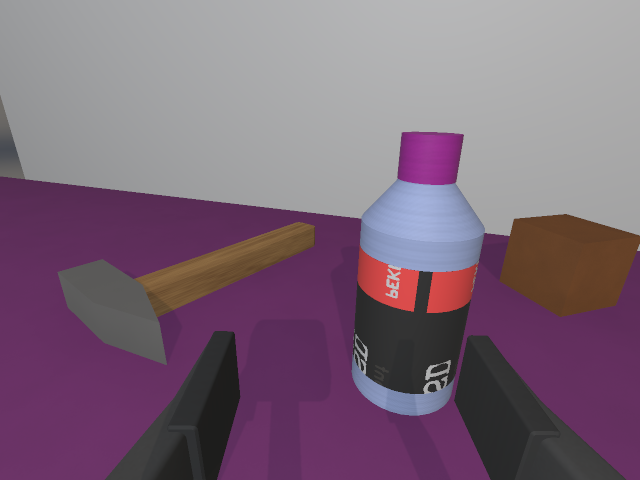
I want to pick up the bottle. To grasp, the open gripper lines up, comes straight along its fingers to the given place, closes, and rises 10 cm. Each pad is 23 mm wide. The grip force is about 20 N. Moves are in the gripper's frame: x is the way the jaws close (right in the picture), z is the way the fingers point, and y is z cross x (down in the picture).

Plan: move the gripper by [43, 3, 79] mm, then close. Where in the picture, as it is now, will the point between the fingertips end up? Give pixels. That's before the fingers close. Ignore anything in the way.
[417, 266]

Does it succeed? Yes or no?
Yes
